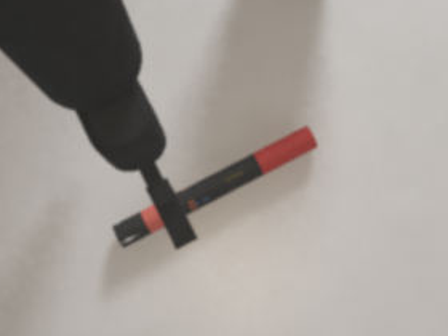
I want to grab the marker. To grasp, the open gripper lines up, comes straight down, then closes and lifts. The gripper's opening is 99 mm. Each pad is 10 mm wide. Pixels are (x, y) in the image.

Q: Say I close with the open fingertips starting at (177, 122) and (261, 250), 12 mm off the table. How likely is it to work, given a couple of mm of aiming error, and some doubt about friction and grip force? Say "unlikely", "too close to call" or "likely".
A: too close to call
